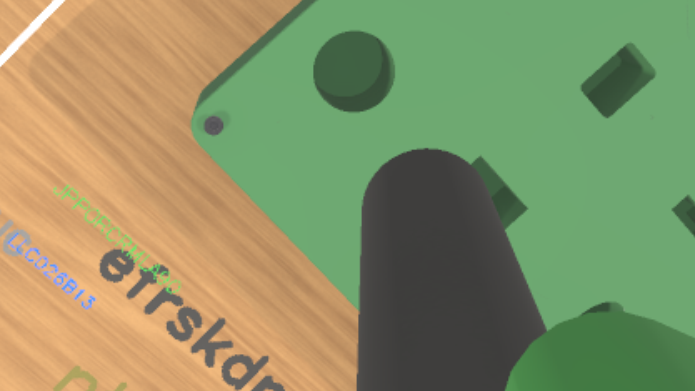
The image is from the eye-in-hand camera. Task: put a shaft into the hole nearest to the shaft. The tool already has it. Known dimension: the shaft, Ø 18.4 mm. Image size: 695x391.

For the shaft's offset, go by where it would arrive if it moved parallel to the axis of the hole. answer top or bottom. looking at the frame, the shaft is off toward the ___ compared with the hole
bottom
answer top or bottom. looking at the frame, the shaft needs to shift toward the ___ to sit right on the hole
top
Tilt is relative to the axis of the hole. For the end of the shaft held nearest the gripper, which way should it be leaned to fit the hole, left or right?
right
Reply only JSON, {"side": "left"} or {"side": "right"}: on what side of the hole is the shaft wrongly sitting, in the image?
{"side": "right"}
